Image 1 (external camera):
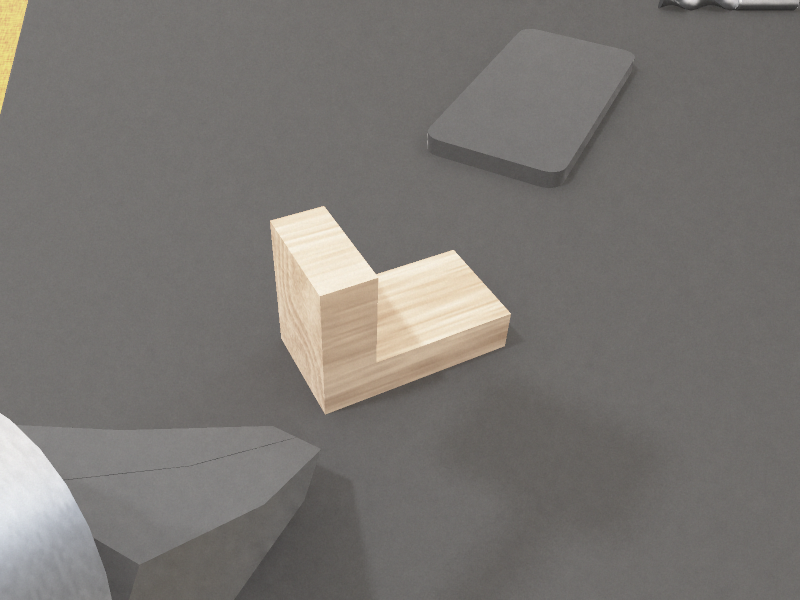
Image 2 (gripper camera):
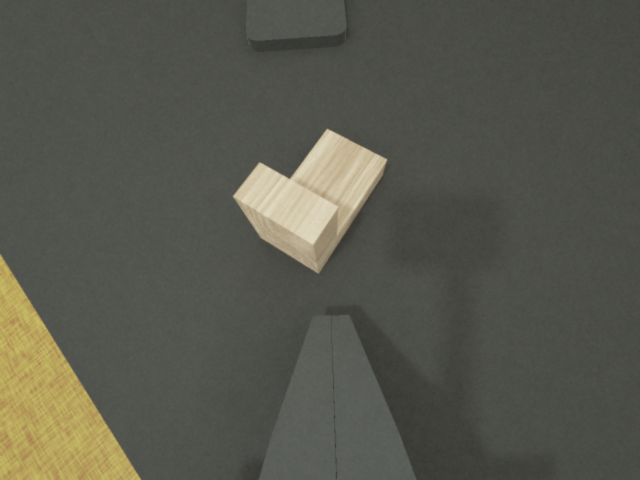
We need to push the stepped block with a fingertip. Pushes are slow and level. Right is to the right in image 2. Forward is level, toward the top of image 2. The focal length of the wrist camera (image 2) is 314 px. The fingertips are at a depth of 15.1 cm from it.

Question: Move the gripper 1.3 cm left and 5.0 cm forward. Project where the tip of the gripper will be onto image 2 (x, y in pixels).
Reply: (305, 227)

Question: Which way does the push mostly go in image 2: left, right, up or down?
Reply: up

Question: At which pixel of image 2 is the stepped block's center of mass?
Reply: (312, 205)

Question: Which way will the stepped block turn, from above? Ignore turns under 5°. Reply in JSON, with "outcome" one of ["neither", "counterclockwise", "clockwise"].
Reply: {"outcome": "clockwise"}

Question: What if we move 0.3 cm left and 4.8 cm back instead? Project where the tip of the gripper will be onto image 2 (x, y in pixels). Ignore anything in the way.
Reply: (326, 437)

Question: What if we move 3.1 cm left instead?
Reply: (266, 324)

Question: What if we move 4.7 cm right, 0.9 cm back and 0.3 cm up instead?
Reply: (433, 343)
